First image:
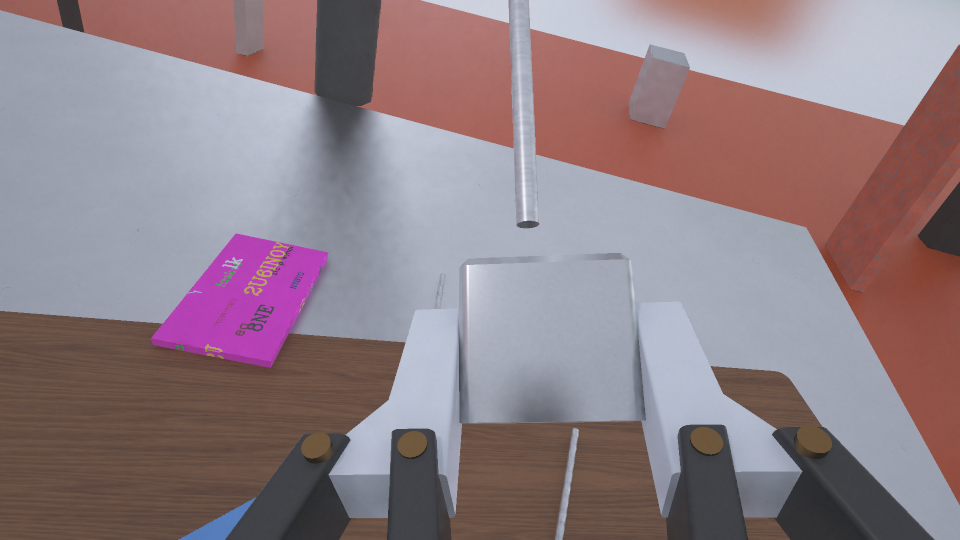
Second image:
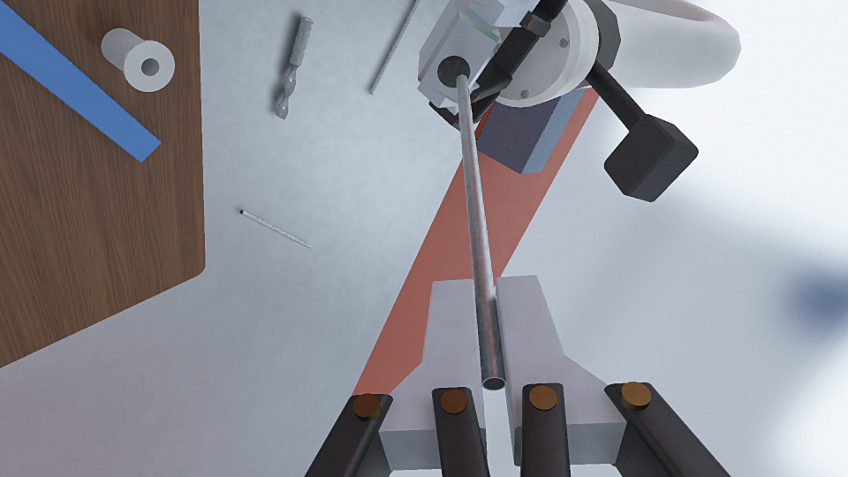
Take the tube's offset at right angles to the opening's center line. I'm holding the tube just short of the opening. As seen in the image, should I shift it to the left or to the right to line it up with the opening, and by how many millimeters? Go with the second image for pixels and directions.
To the left, 3 mm
